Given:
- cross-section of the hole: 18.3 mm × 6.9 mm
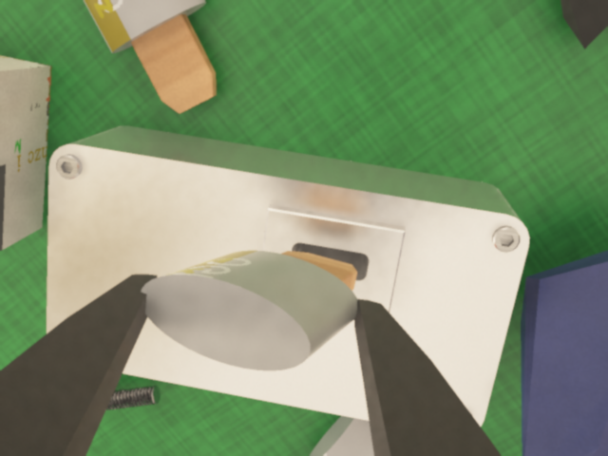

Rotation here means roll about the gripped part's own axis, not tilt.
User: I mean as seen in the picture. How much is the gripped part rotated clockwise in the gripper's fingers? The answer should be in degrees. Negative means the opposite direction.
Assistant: 2
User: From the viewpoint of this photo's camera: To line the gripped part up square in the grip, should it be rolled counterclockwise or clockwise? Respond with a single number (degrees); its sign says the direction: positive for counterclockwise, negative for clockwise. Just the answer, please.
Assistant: 2
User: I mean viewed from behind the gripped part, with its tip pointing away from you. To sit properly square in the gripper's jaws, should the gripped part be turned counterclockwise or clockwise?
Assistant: counterclockwise
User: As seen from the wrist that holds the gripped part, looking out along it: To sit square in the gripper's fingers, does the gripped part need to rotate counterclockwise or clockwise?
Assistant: counterclockwise
